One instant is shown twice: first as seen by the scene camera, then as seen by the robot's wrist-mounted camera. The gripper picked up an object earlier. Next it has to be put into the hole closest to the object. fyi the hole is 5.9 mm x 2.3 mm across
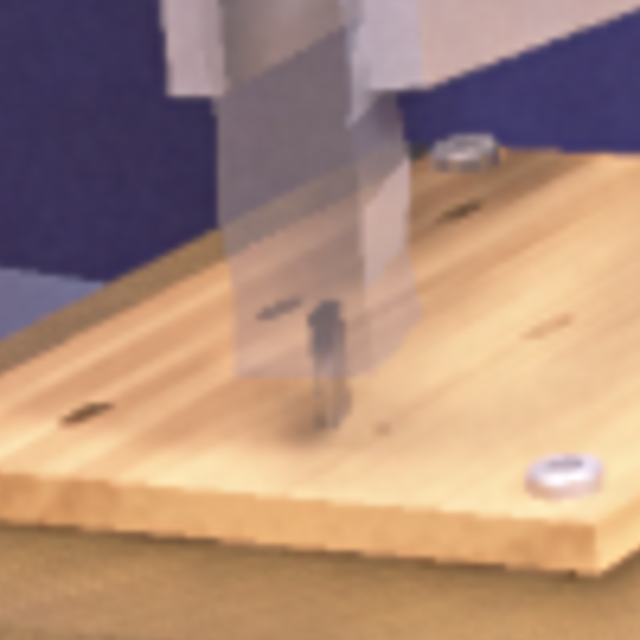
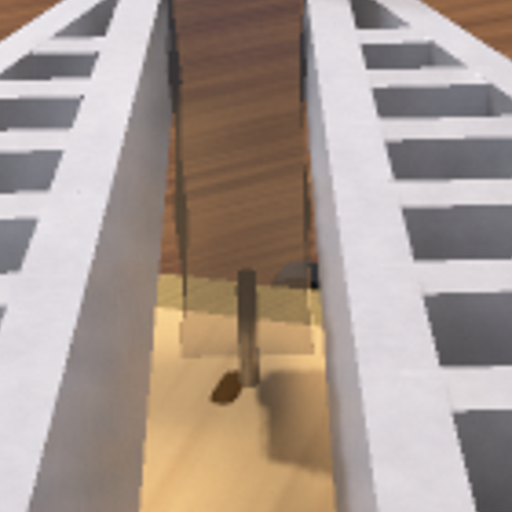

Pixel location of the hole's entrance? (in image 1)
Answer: (359, 436)
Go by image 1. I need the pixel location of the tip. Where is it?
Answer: (335, 419)
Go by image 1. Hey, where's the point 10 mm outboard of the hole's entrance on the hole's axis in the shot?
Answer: (347, 306)
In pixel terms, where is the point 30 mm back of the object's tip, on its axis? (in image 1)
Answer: (299, 24)
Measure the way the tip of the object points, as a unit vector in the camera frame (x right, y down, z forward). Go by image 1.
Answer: [0.06, 0.98, 0.17]
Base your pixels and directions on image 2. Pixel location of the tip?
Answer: (249, 373)
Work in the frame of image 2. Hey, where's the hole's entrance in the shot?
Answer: (229, 387)
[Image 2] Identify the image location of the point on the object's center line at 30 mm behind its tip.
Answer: (237, 36)
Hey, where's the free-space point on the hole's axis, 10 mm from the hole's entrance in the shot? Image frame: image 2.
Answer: (225, 280)
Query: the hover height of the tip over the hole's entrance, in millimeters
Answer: 1.4 mm
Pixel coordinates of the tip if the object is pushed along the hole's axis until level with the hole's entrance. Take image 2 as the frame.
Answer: (250, 387)
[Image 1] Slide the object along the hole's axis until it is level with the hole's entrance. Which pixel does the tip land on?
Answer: (336, 436)
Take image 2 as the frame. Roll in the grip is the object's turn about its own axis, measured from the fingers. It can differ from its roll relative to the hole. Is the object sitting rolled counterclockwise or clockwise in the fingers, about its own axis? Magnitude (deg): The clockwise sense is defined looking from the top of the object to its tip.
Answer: Can't tell exactly from this view: somewhere between 14 deg clockwise and 14 deg counterclockwise. A closer look or another angle would help.
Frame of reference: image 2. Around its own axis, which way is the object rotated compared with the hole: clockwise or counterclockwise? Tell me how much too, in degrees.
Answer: Hard to tell from this view: somewhere between 1 deg clockwise and 27 deg counterclockwise. I'd look again from closer, or from another side.
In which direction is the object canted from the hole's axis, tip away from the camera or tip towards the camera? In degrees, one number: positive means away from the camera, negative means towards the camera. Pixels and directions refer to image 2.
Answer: 0
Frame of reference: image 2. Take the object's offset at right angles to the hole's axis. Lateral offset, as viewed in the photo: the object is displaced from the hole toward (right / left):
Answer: Right
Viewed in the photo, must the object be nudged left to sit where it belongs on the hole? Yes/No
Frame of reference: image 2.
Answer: Yes
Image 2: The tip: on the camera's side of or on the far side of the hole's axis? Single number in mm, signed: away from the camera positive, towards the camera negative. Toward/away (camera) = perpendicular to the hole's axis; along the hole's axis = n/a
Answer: -0.1
